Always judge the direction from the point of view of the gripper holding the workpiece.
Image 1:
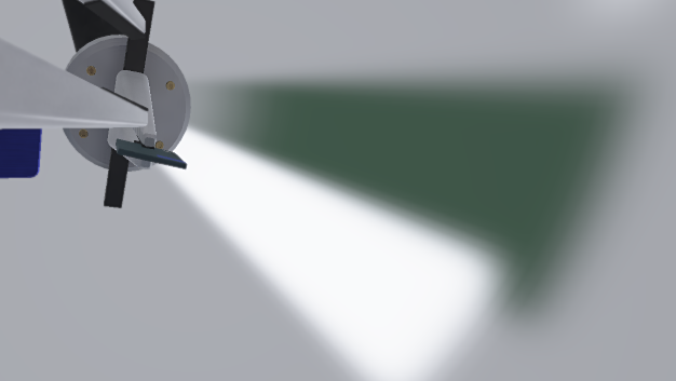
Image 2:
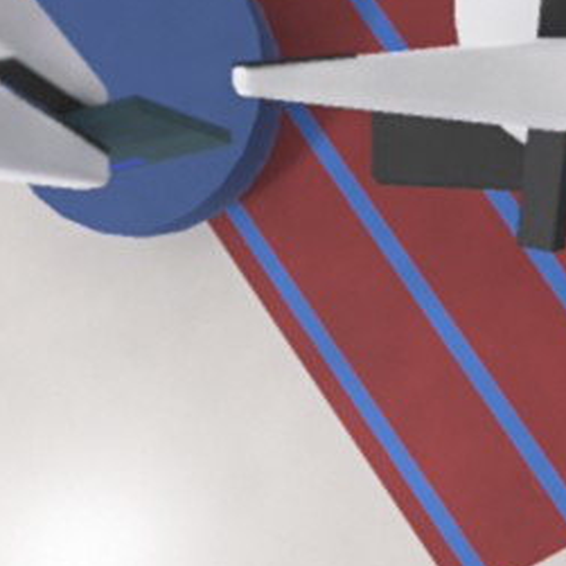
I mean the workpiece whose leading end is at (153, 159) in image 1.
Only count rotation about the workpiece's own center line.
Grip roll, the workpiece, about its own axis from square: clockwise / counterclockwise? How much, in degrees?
Counterclockwise, 4°
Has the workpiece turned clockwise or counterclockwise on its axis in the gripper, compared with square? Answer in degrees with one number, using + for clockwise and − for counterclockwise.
-4
